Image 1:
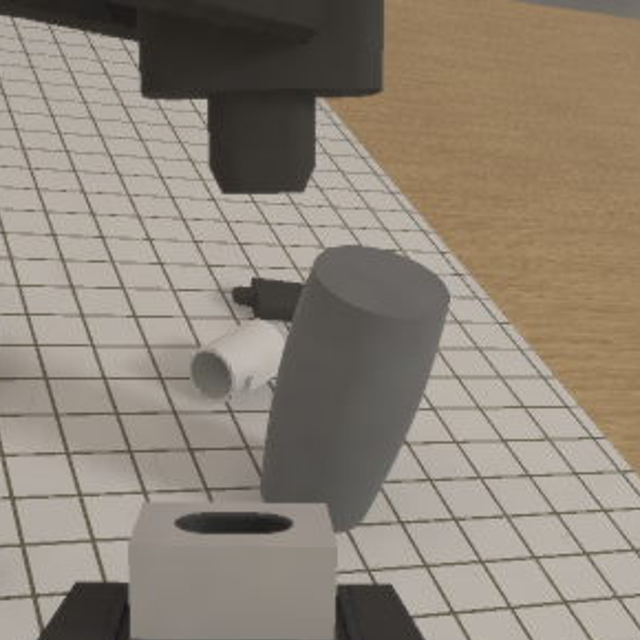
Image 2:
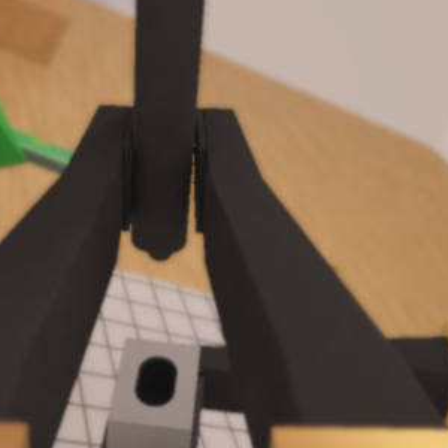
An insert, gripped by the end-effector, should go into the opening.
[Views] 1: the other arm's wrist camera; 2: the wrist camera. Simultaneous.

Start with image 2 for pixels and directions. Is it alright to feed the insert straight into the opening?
No. Roll the insert 2.7° clockwise, as seen from its rear end. Shift the insert 0.5 mm right and 2.4 mm to the near side. Then slide it straight in.
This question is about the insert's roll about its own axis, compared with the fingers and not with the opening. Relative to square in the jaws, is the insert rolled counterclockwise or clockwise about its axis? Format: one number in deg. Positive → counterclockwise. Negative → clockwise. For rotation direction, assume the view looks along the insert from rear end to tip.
-3.2
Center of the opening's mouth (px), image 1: (233, 522)
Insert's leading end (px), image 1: (263, 193)
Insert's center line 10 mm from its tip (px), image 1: (261, 70)
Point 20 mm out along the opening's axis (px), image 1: (235, 311)
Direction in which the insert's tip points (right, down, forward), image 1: [0.02, 0.95, 0.32]
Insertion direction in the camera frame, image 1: [-0.01, 0.95, 0.32]
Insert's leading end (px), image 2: (160, 246)
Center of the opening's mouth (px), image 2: (156, 380)
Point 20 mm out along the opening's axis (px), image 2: (160, 302)
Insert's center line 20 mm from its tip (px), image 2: (165, 149)
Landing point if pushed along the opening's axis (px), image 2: (154, 369)
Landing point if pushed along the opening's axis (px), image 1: (258, 520)
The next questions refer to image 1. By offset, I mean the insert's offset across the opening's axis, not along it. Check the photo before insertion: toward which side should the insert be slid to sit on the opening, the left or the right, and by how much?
The left, 2.4 mm
